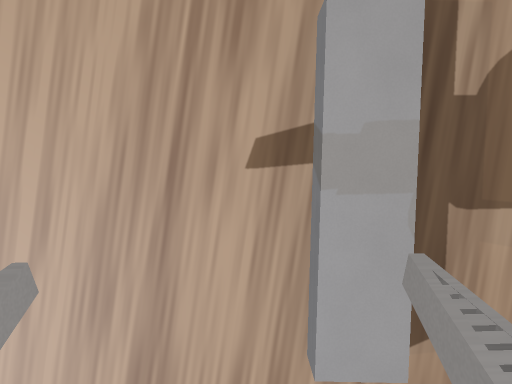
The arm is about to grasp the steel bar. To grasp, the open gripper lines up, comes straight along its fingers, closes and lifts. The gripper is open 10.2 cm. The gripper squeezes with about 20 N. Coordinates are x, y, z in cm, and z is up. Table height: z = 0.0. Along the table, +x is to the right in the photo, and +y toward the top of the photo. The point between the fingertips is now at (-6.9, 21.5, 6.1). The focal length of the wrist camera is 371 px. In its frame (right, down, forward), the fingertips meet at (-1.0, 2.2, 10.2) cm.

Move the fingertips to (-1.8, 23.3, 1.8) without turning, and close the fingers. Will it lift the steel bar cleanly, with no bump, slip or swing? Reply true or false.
true
